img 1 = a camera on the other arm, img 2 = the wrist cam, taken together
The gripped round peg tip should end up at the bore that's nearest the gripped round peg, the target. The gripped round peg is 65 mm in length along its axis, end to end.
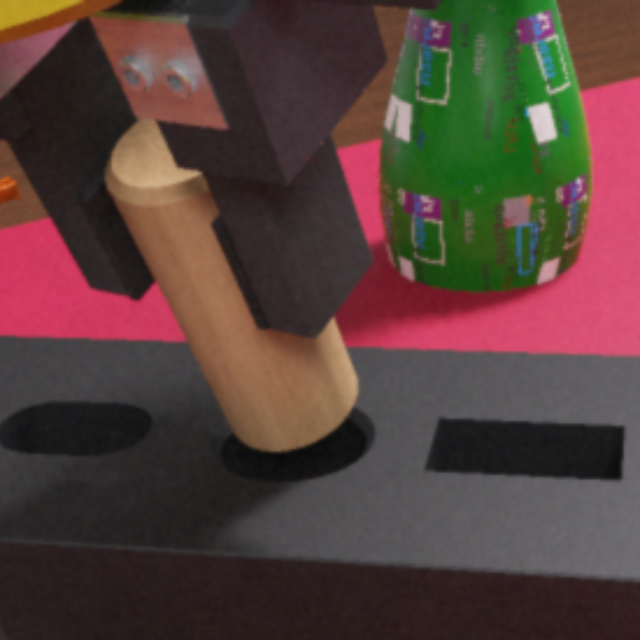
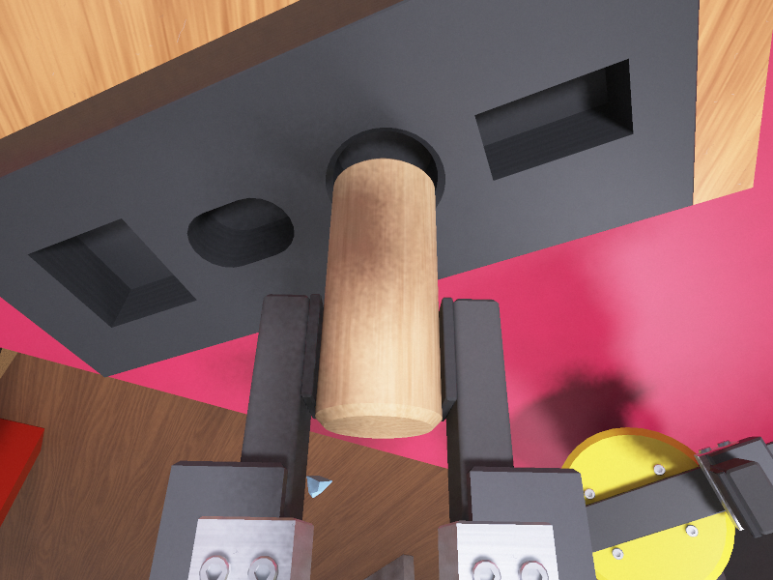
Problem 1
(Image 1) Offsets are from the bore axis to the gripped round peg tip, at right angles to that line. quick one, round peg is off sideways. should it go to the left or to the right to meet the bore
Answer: to the left
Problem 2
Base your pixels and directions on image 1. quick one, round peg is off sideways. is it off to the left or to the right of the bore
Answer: to the right
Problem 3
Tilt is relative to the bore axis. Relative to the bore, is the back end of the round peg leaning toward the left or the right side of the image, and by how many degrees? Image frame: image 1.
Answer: Toward the left side, 13 degrees
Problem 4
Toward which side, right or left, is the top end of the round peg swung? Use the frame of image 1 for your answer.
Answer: left
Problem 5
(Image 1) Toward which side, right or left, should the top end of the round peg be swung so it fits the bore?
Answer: right
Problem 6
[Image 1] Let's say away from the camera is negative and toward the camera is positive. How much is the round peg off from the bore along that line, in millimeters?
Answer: -2 mm
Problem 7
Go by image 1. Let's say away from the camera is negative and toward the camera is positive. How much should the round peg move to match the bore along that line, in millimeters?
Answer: +2 mm
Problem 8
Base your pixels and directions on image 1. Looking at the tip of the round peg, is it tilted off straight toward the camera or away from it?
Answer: Away
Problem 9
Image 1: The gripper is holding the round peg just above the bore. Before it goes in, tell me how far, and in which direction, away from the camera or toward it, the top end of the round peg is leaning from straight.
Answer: 15 degrees, toward the camera
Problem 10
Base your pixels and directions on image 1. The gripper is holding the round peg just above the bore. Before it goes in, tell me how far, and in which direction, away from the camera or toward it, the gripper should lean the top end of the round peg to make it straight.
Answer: 15 degrees, away from the camera
